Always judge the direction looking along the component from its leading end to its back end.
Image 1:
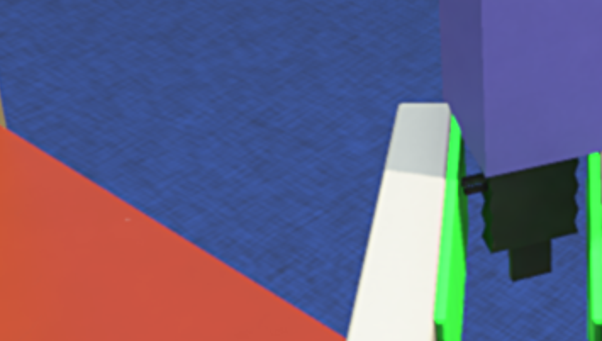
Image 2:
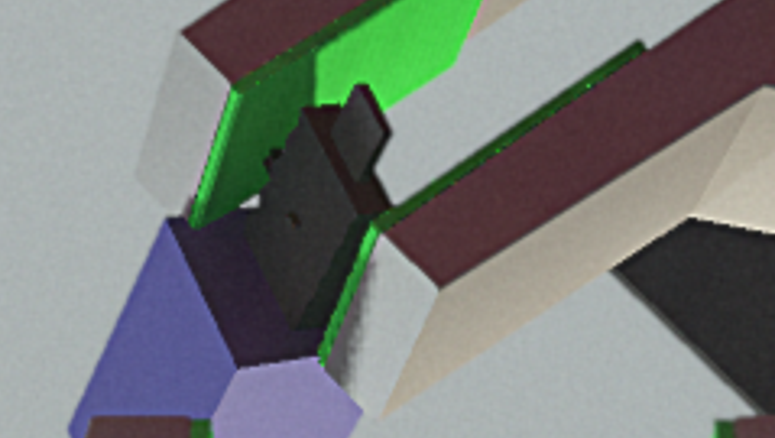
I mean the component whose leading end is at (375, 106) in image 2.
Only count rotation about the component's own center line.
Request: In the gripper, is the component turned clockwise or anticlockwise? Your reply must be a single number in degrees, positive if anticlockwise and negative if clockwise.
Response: -21

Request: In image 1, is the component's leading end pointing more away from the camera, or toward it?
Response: Away

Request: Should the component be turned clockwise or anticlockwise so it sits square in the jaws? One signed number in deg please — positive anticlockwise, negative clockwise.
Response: 21
